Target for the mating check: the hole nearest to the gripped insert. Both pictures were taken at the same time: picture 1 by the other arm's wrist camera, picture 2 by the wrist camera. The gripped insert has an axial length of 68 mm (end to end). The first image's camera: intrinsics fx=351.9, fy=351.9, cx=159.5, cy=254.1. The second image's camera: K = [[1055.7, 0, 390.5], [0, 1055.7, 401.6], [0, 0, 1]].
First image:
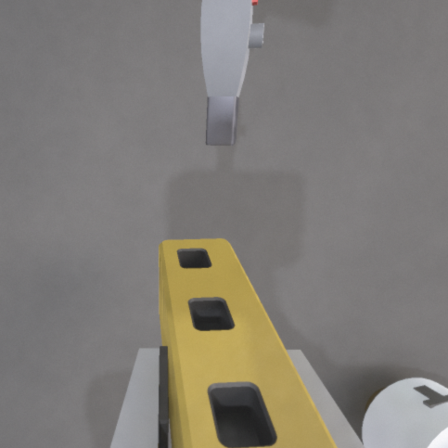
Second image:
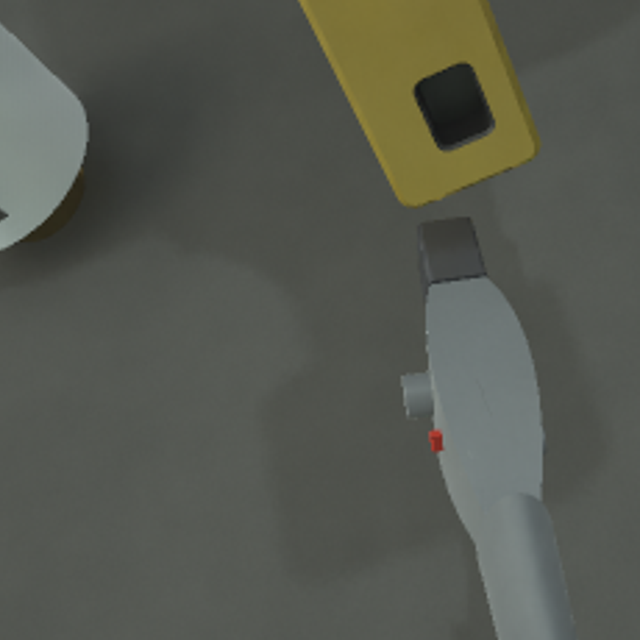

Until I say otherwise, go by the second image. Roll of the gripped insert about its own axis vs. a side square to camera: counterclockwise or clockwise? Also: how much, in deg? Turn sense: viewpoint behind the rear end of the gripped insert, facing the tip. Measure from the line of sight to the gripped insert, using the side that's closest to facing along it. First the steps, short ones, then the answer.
Across its tip, its midline runs from (419, 252) to (471, 245)
Square to the camera, that would run from (419, 255) to (470, 242)
So it's rolled about 8° clockwise
=> 8° clockwise

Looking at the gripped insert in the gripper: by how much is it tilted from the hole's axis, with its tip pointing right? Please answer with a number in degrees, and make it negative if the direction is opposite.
-1

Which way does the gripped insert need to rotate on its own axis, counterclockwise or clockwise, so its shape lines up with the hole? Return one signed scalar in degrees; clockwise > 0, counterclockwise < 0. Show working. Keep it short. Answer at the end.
Across its tip, its midline runs from (419, 252) to (471, 245)
Matched to the hole, that would run from (420, 259) to (469, 239)
So it's rolled about 18° clockwise
=> -18

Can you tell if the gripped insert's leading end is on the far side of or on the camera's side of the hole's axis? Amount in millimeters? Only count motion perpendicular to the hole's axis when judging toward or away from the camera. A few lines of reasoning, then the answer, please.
The second image: tip at (445, 249), hole at (454, 108)
The first image: tip at (221, 144), hole at (193, 257)
Let g be the gap along the axis, d the offset away from the second image's camera, and s the offset to the right in the second image
s ≈ -5.1 mm
In the second image it looks 14.7 mm out along the axis: 0.45 g + 0.89 d + 0.03 s = 14.7
In the first image it looks 27.1 mm out along the axis: 0.88 g + 0.48 d = 27.1
Solving: g = 30.0 mm, d = 1.5 mm
=> 1.5 mm to the far side

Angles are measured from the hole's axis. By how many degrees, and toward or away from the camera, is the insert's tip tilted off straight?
7 degrees, toward the camera.

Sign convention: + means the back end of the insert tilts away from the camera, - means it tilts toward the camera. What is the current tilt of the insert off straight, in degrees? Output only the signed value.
+7

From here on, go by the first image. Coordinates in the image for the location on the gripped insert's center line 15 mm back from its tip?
(225, 73)

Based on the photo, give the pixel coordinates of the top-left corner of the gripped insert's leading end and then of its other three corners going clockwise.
(205, 145), (210, 142), (235, 143), (232, 145)

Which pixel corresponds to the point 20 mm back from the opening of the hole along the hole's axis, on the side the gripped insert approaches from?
(197, 187)

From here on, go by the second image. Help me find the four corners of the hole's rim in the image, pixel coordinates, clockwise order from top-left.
(414, 86), (467, 63), (494, 129), (443, 151)

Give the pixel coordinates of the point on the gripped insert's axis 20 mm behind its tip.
(474, 375)

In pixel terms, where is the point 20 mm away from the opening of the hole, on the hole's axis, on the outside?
(474, 182)

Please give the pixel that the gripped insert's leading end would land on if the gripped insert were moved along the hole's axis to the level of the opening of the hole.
(420, 127)

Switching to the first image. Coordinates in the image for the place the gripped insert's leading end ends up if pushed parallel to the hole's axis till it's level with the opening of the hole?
(212, 256)
